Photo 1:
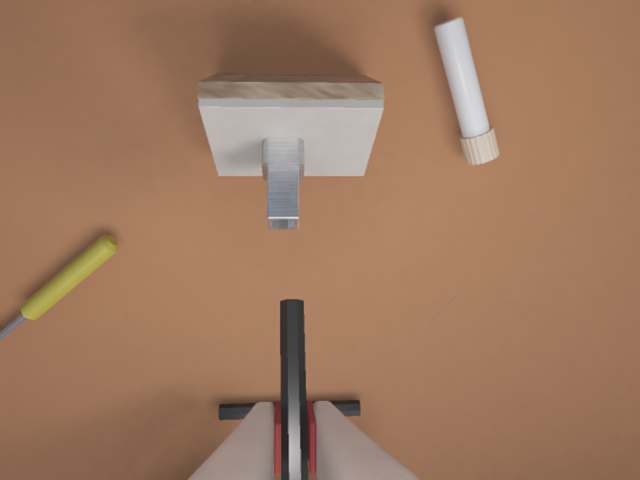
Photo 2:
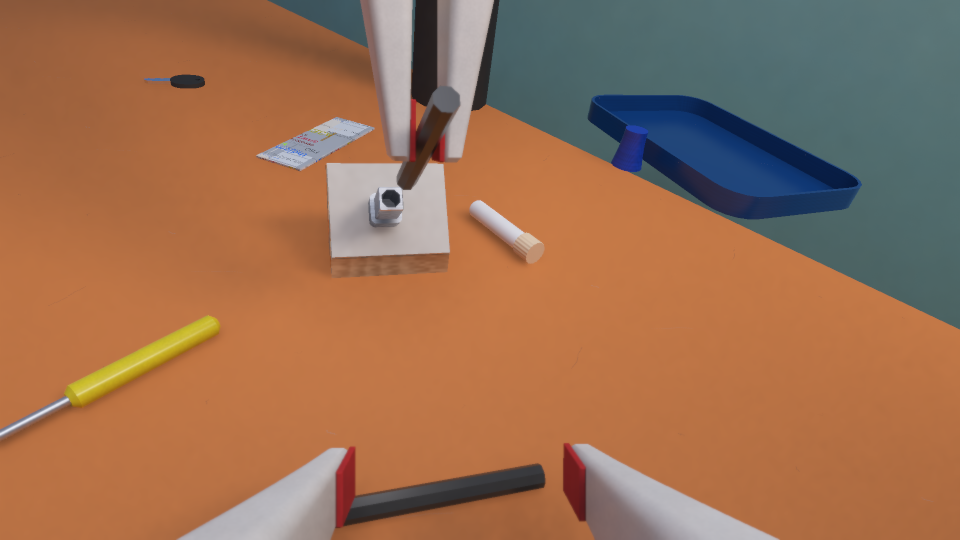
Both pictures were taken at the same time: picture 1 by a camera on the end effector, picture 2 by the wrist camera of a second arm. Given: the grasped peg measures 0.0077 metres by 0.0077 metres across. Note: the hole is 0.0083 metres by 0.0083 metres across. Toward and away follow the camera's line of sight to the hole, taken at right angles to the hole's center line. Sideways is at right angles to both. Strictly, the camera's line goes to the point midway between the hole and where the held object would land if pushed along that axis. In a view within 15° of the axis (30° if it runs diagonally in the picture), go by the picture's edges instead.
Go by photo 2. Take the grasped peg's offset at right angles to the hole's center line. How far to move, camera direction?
2 mm toward the camera.
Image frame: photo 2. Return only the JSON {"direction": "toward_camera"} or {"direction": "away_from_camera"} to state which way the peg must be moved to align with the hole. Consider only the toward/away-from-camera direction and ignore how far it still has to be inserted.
{"direction": "toward_camera"}
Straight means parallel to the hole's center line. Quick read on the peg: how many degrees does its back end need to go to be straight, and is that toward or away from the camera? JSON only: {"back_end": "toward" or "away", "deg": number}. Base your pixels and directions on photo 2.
{"back_end": "toward", "deg": 3}
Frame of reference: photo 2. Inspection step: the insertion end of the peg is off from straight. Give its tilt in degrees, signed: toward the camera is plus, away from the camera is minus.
3°
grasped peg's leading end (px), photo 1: [291, 302]
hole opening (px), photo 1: [283, 224]
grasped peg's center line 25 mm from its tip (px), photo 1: [293, 381]
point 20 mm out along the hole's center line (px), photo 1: [283, 280]
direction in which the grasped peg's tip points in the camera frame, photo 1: [-0.03, -0.92, 0.39]
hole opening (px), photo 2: [391, 198]
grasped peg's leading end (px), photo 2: [406, 180]
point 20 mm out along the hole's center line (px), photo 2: [396, 187]
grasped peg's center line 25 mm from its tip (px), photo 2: [417, 158]
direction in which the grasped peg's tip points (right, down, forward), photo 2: [-0.28, 0.16, 0.95]
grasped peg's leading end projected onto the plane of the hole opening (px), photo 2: [397, 196]
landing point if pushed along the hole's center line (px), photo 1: [291, 223]
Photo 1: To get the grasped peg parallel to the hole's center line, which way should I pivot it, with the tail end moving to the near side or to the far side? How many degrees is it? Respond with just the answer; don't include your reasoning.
3° to the far side
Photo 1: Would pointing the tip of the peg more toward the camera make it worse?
No
